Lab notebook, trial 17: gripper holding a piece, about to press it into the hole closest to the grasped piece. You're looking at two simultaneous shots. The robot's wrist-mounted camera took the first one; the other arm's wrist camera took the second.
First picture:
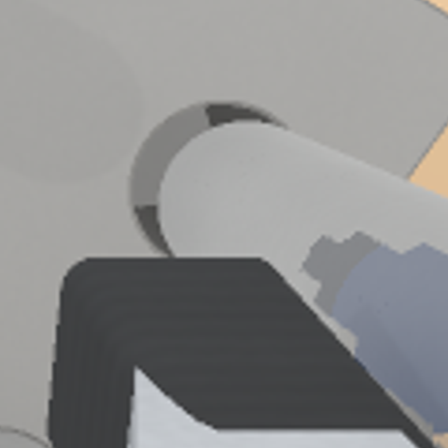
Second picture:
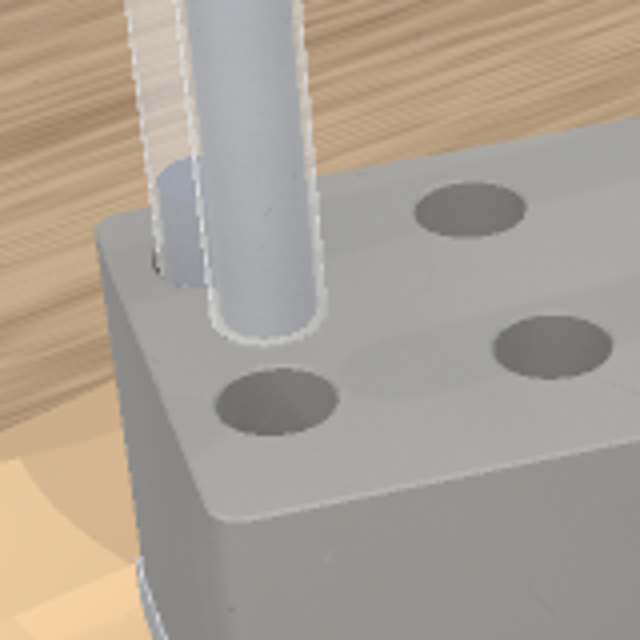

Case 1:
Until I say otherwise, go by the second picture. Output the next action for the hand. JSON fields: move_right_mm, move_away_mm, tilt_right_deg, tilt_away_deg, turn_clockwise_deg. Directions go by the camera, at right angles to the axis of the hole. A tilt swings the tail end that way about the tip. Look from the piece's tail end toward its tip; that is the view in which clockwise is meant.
{"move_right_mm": -0.1, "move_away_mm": 0.0, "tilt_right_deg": 0, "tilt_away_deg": 0, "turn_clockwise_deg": 0}
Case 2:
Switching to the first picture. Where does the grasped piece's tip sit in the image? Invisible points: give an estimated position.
(241, 202)
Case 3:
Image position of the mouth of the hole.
(218, 188)
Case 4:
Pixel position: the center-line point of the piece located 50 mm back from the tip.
(404, 309)
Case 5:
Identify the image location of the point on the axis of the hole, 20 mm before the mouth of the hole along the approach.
(265, 217)
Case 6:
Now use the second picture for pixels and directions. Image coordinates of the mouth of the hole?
(276, 399)
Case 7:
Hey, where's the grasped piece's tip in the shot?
(269, 321)
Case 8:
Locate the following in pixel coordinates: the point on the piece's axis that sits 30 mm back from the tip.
(246, 82)
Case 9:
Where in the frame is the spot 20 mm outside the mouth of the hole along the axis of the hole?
(261, 250)
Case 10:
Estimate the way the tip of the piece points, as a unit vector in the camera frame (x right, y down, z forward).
[0.03, 0.75, 0.66]
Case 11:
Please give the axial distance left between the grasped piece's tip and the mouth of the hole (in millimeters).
10.7 mm
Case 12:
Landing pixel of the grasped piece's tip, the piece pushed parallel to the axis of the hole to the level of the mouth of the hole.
(277, 399)
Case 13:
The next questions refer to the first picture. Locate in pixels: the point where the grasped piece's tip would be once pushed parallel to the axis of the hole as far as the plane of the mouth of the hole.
(217, 187)
